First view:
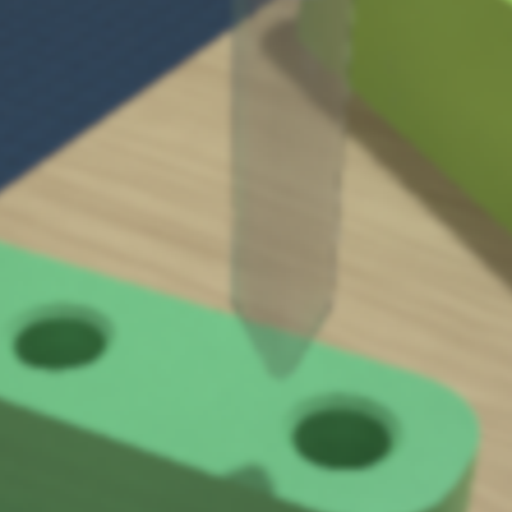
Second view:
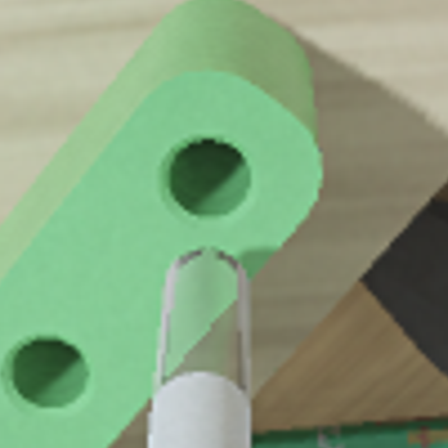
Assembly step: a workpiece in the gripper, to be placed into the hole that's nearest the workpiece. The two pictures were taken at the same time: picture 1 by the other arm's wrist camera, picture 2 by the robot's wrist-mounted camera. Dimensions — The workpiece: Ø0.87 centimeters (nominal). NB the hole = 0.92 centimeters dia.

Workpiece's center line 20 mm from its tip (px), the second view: x=204, y=337
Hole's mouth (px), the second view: x=209, y=182
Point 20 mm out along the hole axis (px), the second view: x=203, y=247
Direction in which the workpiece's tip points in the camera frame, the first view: [0.00, 0.74, 0.67]
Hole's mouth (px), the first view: x=342, y=430
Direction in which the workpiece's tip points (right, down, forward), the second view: [0.00, -0.53, 0.85]

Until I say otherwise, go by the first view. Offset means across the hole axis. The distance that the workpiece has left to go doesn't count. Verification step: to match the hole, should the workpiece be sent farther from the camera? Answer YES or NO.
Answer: YES

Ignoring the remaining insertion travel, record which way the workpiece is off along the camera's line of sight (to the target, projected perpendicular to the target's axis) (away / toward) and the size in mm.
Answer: Toward, 2 mm
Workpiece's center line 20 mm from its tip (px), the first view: x=287, y=171
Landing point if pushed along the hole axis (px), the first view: x=276, y=438
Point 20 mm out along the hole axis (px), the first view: x=358, y=244
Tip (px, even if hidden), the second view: x=208, y=258
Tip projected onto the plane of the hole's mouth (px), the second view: x=209, y=233

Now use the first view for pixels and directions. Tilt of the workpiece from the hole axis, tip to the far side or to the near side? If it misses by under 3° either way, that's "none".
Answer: none
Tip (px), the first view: x=279, y=371

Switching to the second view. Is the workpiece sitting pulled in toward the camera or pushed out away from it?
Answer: Pushed out away from the camera, 6 mm.

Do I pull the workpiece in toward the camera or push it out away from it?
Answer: Pull it in toward the camera, 6 mm.
